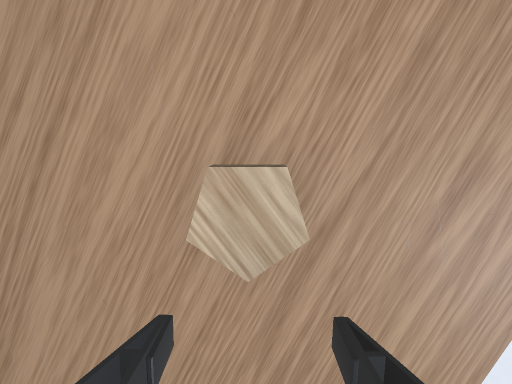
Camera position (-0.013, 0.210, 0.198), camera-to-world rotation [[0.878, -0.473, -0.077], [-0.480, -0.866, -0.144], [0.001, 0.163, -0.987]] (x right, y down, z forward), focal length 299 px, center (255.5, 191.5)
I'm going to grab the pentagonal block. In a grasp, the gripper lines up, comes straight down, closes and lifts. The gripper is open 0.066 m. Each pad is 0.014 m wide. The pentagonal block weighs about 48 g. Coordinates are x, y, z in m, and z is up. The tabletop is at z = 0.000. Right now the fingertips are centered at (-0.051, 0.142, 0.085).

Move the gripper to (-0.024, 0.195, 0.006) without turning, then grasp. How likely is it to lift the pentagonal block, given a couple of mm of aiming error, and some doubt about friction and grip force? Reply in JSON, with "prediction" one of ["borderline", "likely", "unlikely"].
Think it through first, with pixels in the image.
Open fingertips: (201, 170) and (303, 171)
Their height above the table: 0.006 m
Way in: clear.
The fingers overlap it by 0.015 m from their tips.
Width at the pads: 0.053 m
Once gripped, the pads press on it about 20° from head-on.
Weight: about 48 g
Center of mass: (248, 216), 0.030 m horizontally from the middle of where it's gripped
The pads can hold that.
Answer: {"prediction": "likely"}
